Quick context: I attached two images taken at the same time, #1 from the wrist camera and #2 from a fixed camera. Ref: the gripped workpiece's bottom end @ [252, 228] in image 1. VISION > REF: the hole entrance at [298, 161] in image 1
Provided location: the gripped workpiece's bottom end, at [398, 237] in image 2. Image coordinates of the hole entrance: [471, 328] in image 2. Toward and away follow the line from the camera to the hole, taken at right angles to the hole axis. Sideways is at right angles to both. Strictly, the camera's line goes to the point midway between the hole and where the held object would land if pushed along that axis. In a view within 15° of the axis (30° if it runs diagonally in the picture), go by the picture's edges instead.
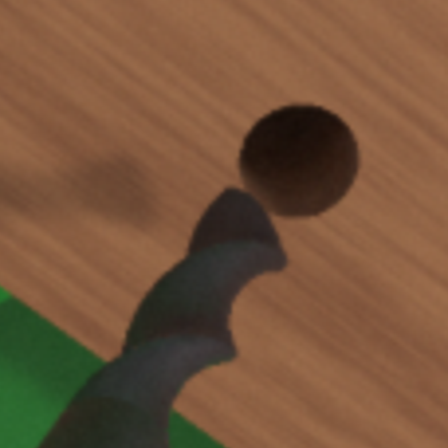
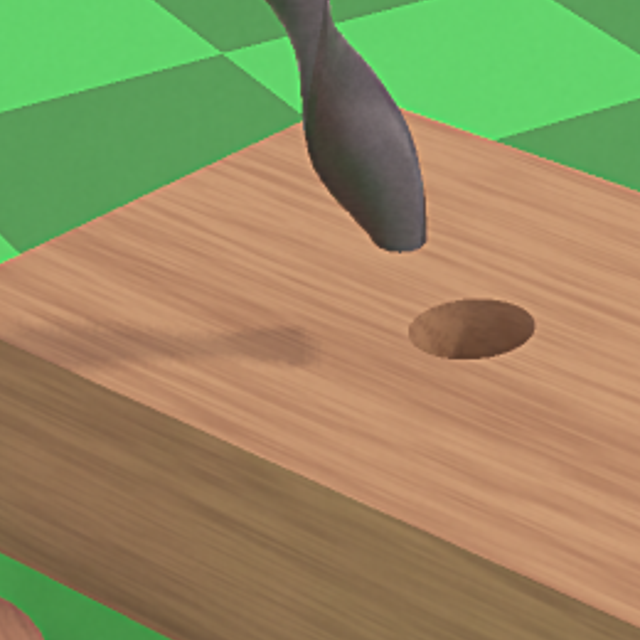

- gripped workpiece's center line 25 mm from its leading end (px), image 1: [192, 322]
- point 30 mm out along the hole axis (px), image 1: [341, 273]
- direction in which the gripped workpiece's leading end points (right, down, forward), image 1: [0.29, -0.35, 0.89]
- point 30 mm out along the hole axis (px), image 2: [448, 25]
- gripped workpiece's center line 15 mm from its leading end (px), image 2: [336, 89]
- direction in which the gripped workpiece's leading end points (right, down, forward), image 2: [0.32, 0.82, 0.48]
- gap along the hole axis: 10.9 mm
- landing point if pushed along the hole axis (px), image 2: [408, 344]
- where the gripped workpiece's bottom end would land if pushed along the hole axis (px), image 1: [240, 190]
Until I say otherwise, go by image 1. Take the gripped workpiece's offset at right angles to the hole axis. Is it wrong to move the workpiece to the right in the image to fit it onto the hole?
No
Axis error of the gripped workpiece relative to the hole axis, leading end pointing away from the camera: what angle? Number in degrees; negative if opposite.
7
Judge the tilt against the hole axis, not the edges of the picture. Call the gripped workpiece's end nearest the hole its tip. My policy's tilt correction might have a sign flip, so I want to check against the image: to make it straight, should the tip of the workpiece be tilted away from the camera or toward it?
The tip should be tilted toward the camera.
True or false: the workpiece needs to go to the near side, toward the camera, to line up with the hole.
True
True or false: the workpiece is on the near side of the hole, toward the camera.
False
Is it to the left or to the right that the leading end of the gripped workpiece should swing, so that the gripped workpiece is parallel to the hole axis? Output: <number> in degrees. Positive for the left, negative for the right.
16
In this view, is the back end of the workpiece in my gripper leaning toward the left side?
Yes
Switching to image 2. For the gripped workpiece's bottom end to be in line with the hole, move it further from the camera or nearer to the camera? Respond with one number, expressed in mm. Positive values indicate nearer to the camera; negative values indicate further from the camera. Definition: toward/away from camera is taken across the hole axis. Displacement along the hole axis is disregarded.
-2.1
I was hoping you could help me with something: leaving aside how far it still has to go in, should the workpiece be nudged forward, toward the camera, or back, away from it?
back
